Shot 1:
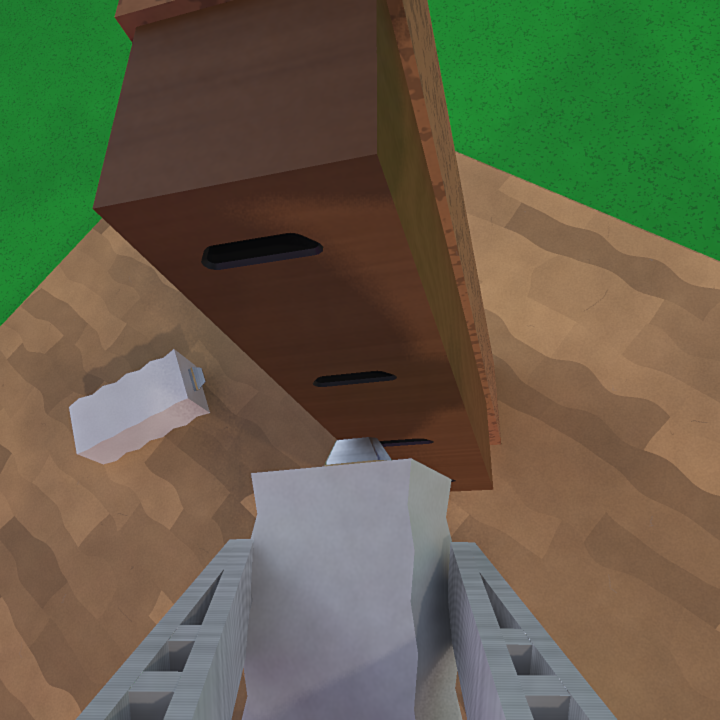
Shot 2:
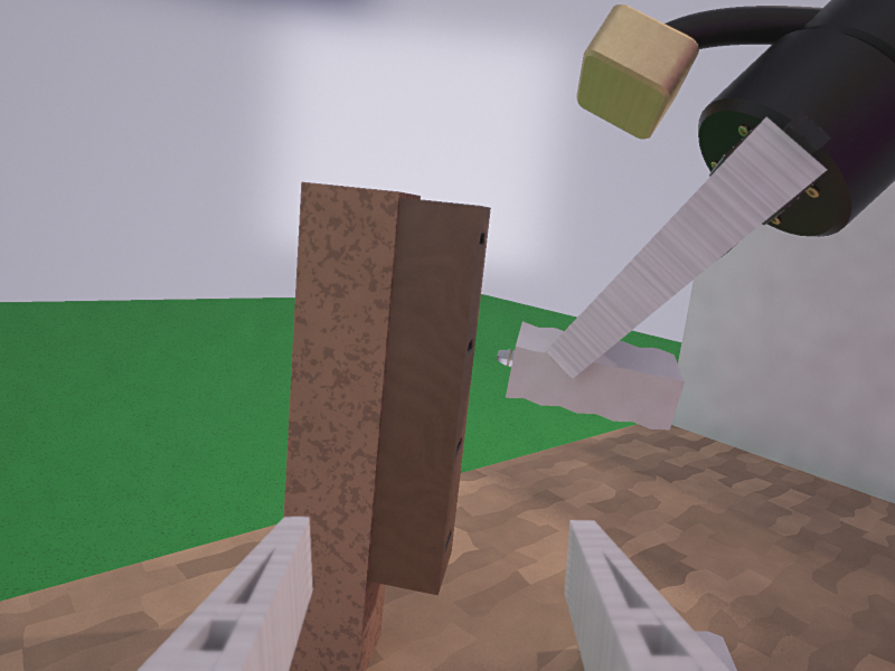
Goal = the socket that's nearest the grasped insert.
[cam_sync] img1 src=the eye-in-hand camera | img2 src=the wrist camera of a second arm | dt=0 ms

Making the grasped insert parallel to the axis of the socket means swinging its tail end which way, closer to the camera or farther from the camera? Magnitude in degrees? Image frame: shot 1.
4° closer
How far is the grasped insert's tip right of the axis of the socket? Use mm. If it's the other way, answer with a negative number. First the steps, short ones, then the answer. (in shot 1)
Leading end at (354, 439), socket at (352, 378)
Gap along the axis ≈ 11.3 mm
Pushed straight in, it lands at (355, 382)
Its miss has a component of 2.5 px right
Scale that way ≈ 5.3 px/mm
Offset = 2.5 / 5.3 = 0.5 mm
Answer: 0.5
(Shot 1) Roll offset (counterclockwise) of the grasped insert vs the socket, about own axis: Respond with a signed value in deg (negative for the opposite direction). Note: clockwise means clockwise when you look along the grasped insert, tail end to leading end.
9
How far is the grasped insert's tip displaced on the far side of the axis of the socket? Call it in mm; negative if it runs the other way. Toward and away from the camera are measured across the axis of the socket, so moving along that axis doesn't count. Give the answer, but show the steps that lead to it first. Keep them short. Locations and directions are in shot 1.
Shot 1: leading end at (354, 439), socket at (352, 378)
Shot 2: leading end at (497, 354), socket at (470, 346)
Let g be the gap along the axis, d the offset away from shot 1's camera, and s the offset to the right in shot 1
s ≈ 0.5 mm
In shot 1 it looks 11.1 mm out along the axis: 0.92 g + 0.39 d = 11.1
In shot 2 it looks 1.6 mm across the axis (down is positive): 1.0 d + 0.07 s = 1.6
Solving: g = 11.4 mm, d = 1.6 mm
Answer: 1.6
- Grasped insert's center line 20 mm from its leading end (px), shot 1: (354, 554)
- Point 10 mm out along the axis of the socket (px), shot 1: (351, 429)
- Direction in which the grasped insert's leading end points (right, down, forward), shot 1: [0.00, -0.94, 0.35]
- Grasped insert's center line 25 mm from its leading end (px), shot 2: (560, 367)
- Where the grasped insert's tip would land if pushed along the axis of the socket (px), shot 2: (469, 350)
